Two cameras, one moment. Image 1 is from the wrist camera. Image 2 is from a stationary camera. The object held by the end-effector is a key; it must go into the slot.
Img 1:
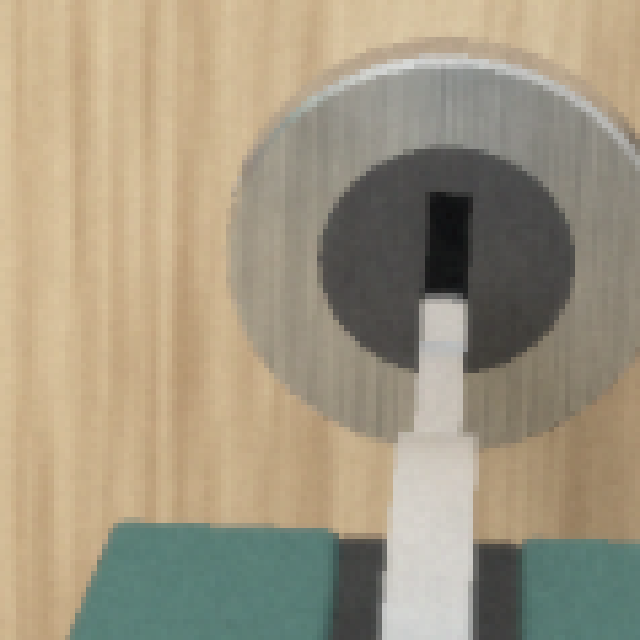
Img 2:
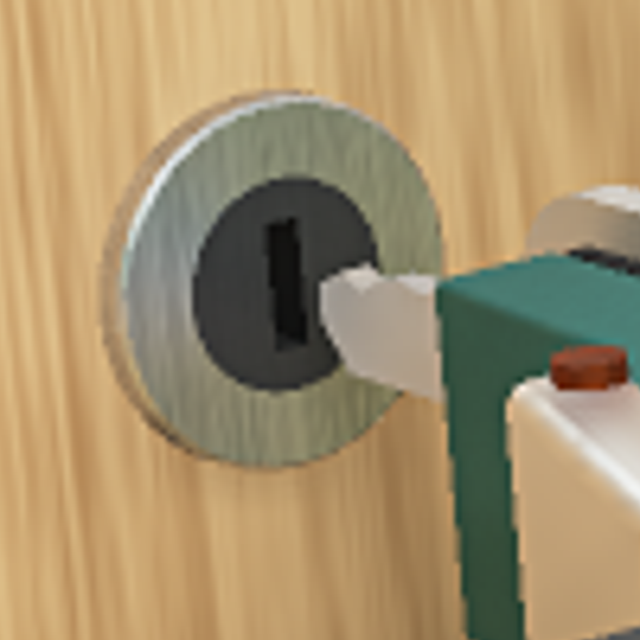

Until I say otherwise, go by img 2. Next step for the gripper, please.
It's lined up and straight, so slide it straight in.
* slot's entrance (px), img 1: (447, 262)
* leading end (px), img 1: (443, 317)
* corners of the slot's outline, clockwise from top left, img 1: (428, 192), (473, 193), (465, 331), (421, 330)
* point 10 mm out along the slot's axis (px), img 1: (442, 355)
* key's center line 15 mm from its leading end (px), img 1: (435, 475)
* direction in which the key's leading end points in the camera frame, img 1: [-0.01, -0.28, 0.96]
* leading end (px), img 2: (334, 299)
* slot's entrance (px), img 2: (286, 284)
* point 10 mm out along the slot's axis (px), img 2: (367, 309)
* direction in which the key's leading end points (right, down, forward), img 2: [-0.61, -0.16, 0.77]
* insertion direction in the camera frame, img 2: [-0.61, -0.16, 0.77]
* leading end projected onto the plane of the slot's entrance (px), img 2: (285, 284)
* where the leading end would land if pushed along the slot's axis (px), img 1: (446, 262)
